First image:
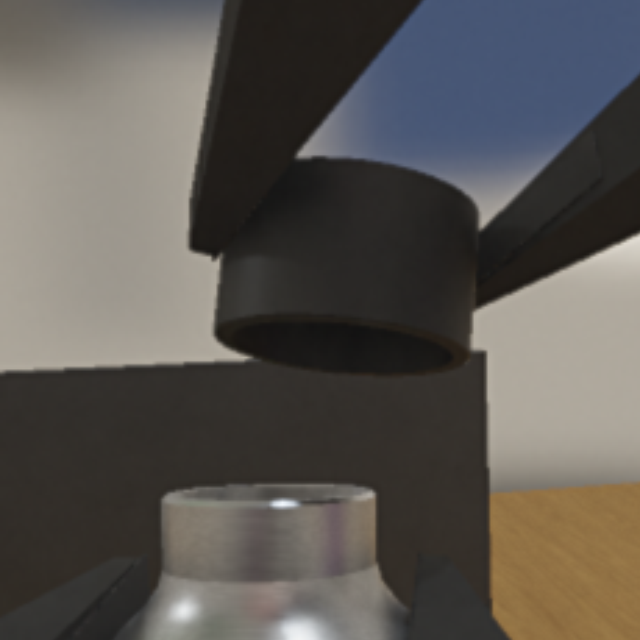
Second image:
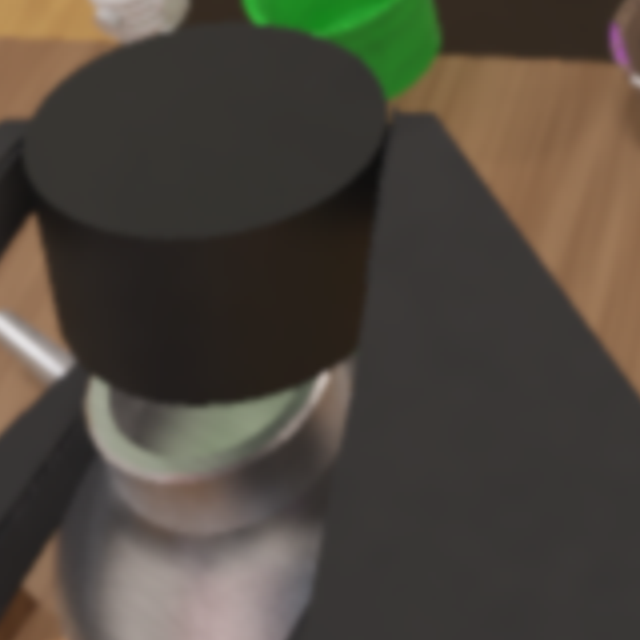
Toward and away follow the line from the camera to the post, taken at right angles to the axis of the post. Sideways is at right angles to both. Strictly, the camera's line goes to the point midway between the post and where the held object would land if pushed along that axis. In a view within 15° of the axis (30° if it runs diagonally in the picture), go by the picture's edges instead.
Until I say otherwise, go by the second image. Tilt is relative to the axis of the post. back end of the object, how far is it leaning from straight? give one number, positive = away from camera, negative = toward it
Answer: +2°
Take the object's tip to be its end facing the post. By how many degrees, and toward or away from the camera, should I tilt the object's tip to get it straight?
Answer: 2 degrees, away from the camera.
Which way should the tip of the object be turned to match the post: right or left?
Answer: Right
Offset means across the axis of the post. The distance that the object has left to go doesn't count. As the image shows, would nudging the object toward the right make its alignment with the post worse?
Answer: Yes
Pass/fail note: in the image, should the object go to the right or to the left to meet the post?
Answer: To the left
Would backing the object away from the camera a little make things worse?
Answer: No
